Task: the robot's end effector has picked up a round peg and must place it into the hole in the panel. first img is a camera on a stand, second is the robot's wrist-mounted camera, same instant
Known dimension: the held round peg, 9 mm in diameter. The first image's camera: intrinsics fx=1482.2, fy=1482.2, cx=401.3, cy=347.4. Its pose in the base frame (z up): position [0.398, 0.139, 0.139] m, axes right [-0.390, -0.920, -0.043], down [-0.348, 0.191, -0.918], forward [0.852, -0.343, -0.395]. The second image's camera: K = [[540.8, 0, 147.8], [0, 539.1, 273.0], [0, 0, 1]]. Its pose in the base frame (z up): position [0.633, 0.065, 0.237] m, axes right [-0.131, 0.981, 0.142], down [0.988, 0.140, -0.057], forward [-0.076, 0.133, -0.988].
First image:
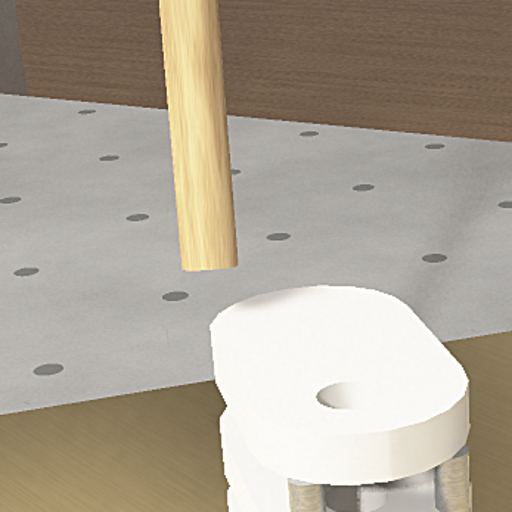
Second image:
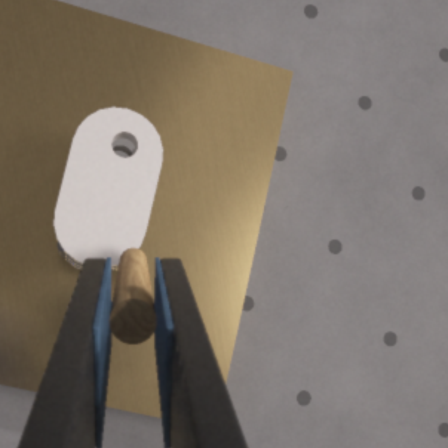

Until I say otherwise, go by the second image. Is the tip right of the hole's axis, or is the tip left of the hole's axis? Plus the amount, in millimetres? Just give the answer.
2 mm right
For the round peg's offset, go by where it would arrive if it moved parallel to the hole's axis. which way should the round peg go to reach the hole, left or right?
left
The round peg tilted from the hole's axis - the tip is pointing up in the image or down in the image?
Up
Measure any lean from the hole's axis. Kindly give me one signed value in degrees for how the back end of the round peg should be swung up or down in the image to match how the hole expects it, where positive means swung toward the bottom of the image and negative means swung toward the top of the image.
-13.0°
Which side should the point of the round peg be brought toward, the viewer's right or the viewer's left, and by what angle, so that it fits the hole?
The viewer's left, 6.3°
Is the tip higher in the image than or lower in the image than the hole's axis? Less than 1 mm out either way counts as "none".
Lower
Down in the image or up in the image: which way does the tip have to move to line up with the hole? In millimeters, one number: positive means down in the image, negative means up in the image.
-42
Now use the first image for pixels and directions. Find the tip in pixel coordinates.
(210, 267)
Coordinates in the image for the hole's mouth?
(349, 395)
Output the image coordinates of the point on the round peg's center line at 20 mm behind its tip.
(199, 140)
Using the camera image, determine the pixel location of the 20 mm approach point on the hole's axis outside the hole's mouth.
(340, 260)
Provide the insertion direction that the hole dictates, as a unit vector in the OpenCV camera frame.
[0.04, 0.92, 0.39]
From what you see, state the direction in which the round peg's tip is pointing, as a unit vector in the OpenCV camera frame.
[0.06, 0.99, 0.15]
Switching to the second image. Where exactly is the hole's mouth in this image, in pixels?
(124, 144)
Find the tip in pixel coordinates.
(133, 261)
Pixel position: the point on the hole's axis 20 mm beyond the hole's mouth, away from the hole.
(131, 126)
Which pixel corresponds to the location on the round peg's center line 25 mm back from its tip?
(133, 273)
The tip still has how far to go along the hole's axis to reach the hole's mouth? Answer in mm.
7 mm
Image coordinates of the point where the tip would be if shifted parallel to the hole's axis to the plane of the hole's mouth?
(130, 262)
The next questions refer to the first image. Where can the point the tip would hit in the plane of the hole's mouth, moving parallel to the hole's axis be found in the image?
(214, 309)
